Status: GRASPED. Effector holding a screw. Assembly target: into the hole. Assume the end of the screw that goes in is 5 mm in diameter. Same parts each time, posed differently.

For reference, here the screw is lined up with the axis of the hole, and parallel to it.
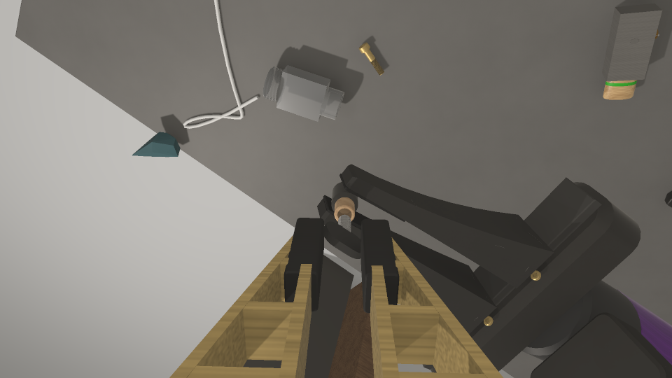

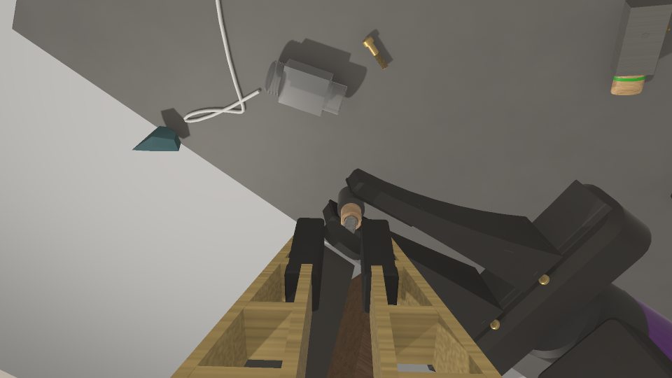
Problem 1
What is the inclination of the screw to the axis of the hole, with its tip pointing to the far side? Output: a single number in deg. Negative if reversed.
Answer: +3.9
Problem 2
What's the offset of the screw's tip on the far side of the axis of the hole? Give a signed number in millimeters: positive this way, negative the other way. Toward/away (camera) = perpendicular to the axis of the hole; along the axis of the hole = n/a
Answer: 0
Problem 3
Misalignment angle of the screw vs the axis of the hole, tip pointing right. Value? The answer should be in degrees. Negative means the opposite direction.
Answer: +8.8
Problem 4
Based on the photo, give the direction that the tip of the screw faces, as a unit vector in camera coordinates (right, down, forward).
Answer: [0.18, -0.34, 0.92]

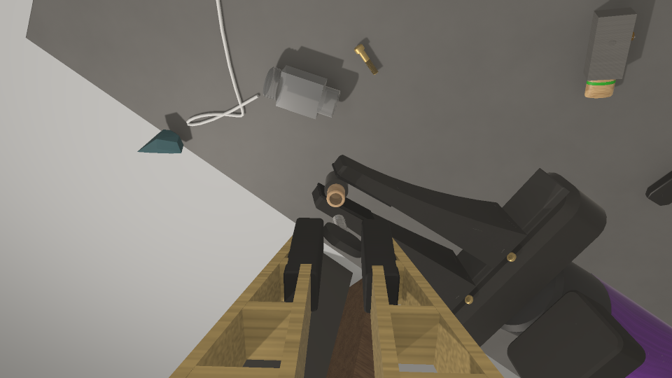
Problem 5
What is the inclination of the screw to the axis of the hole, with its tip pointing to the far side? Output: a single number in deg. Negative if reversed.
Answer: 0.0
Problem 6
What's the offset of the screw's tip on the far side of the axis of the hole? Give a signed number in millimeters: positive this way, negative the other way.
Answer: -3
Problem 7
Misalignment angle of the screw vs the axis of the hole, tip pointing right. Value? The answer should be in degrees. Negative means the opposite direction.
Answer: -8.1
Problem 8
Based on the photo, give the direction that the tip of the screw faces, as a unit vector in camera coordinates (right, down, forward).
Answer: [-0.12, -0.38, 0.92]

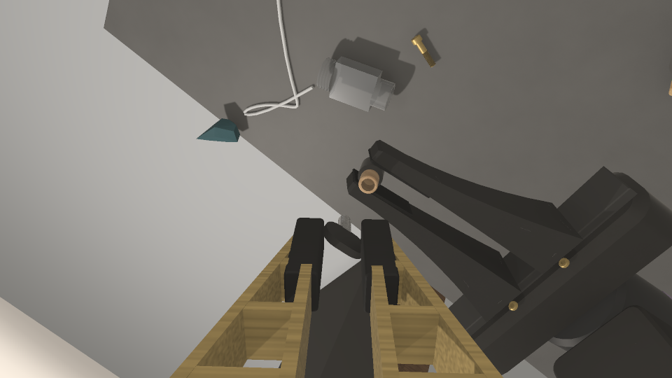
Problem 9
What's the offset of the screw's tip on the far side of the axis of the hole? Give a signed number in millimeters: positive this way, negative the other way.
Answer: +8
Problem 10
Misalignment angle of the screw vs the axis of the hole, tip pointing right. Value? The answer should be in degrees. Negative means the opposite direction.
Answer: -8.3
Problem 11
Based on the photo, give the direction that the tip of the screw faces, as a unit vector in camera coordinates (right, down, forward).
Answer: [0.02, -0.38, 0.93]

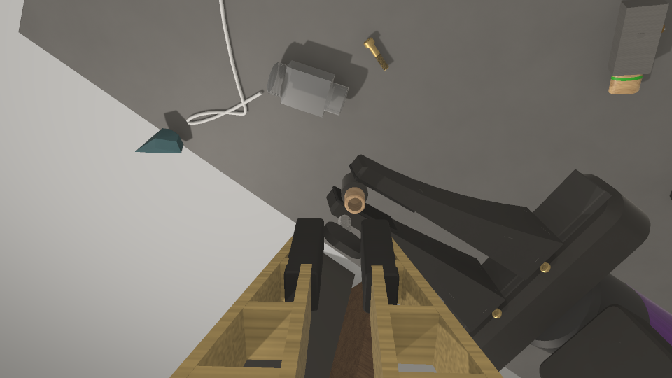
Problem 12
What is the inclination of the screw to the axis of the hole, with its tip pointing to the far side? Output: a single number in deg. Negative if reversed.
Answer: 0.0
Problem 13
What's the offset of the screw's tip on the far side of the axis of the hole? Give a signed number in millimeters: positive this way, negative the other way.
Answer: +4
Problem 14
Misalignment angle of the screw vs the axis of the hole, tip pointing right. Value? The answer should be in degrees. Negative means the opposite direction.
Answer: 0.0
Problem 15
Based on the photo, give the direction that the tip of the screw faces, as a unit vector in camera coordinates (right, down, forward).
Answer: [0.02, -0.38, 0.93]

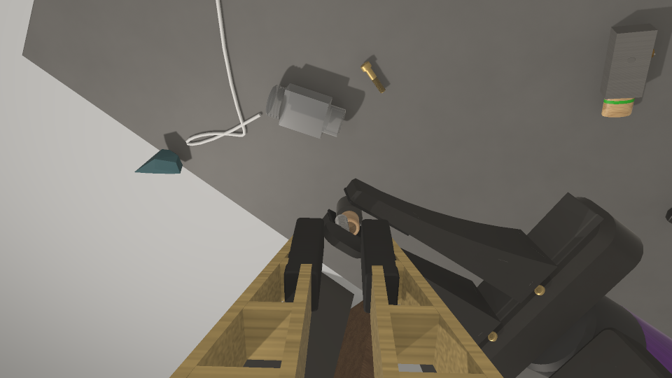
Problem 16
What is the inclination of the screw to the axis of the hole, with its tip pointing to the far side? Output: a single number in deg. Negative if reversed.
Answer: -2.9
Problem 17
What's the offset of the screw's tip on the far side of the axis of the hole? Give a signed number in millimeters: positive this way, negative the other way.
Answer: -5
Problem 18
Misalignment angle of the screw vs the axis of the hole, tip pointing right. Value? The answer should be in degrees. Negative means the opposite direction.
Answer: -4.2
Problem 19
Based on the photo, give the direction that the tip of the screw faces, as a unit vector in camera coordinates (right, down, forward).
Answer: [-0.05, -0.39, 0.92]

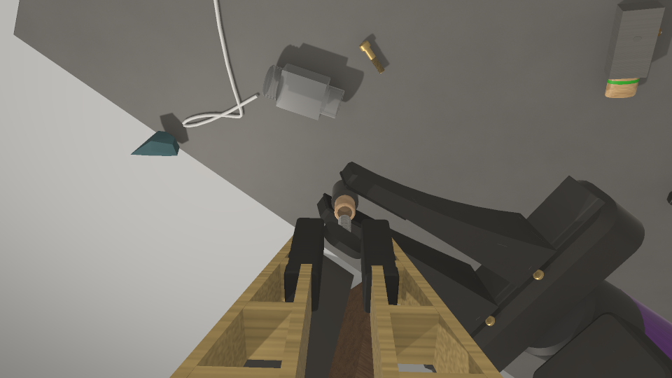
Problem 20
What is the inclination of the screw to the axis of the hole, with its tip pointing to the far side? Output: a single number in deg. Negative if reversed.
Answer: 0.0
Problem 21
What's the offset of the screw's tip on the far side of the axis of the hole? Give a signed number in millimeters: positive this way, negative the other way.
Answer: +2
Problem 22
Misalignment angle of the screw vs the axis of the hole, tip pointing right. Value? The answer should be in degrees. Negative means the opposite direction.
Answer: 0.0
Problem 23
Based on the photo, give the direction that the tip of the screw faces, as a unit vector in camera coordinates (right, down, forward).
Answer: [0.02, -0.38, 0.93]

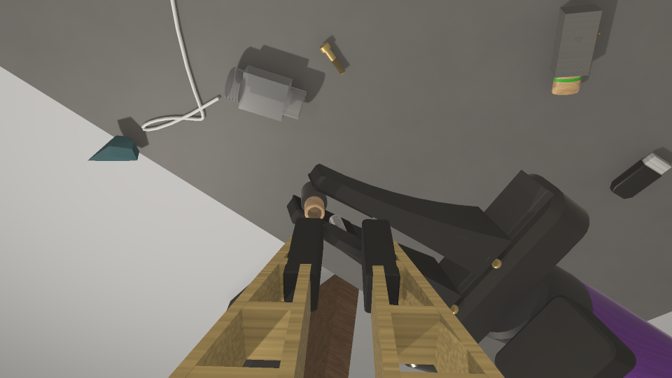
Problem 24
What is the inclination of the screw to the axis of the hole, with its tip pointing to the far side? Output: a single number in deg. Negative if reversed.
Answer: -0.9
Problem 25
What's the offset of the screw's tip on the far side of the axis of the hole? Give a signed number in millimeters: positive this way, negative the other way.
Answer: -1
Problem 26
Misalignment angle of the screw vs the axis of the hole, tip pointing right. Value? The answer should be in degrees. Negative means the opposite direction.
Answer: -7.0
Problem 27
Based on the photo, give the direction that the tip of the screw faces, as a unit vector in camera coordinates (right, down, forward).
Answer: [-0.19, -0.38, 0.90]
